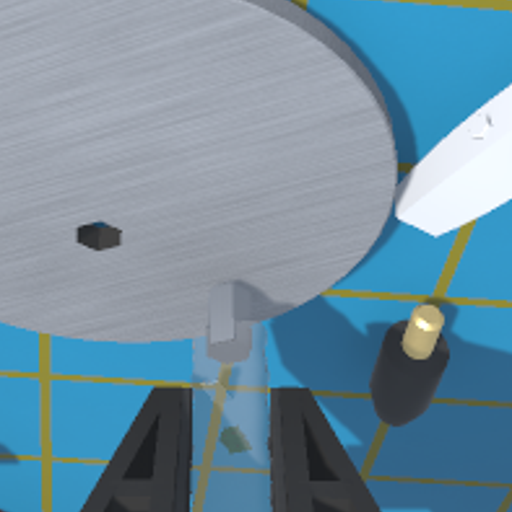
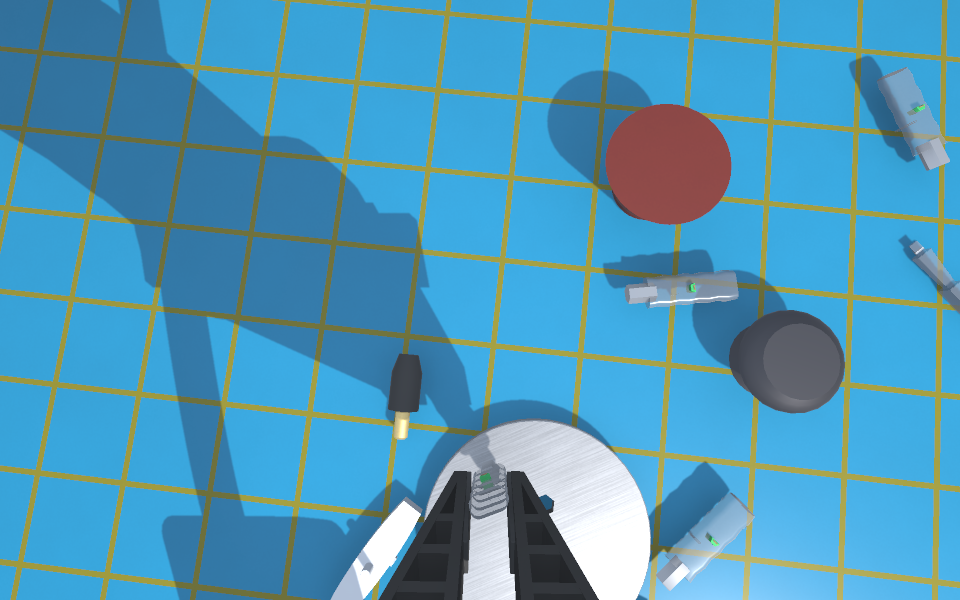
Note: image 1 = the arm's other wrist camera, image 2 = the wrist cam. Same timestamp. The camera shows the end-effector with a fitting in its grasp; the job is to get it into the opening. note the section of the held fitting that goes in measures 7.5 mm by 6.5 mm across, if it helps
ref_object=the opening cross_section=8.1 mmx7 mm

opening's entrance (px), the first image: [98, 236]
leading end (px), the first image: [228, 295]
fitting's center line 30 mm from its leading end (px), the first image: [231, 473]
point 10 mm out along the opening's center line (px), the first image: [92, 290]
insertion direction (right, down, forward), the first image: [0.01, -0.66, 0.75]
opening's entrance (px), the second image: [544, 505]
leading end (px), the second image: [490, 469]
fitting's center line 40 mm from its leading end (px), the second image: [488, 504]
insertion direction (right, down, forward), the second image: [0.02, 0.10, 0.99]
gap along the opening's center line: 1.8 mm
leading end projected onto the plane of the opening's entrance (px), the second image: [489, 468]
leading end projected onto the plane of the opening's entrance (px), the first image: [228, 285]
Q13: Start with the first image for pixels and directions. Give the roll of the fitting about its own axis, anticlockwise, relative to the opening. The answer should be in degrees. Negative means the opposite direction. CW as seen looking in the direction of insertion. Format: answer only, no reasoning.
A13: -2
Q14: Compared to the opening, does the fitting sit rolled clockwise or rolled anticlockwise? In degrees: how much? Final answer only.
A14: clockwise, 2°
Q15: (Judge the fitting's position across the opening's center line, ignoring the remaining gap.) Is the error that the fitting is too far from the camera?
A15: Yes
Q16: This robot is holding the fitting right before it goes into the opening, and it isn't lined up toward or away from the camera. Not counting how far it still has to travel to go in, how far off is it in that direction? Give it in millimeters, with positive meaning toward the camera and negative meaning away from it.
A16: -11.8 mm
